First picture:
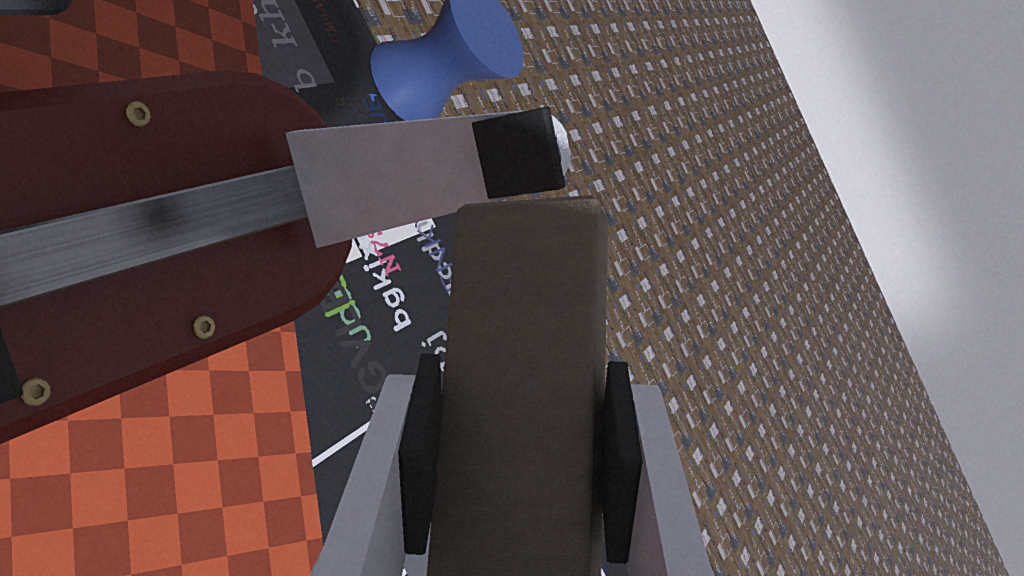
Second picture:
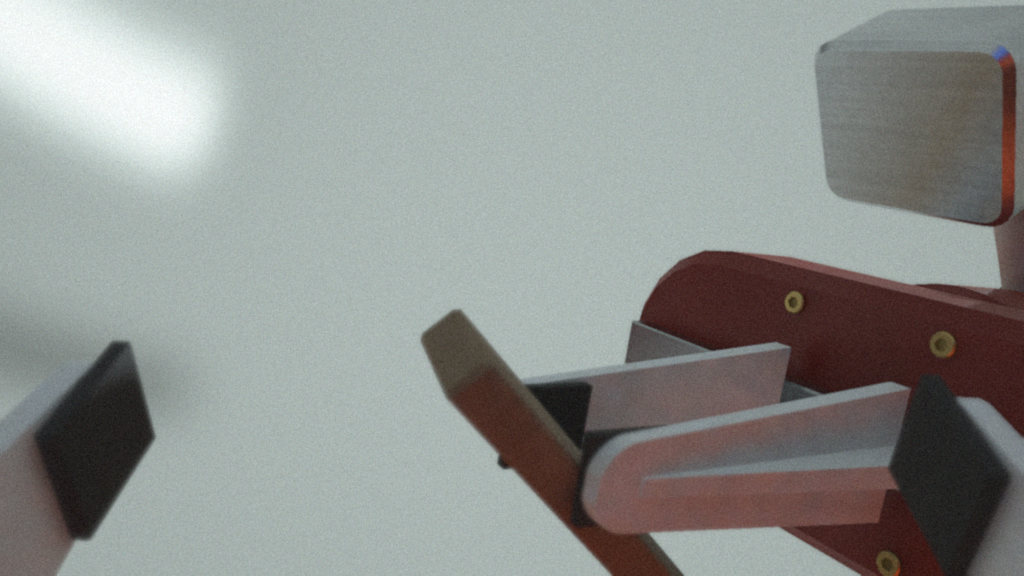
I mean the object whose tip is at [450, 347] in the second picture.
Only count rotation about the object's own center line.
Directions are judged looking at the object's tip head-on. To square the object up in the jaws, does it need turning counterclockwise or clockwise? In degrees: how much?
Counterclockwise, 16°
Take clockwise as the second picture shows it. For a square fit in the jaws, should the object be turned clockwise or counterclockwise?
Counterclockwise
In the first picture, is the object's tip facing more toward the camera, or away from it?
Away
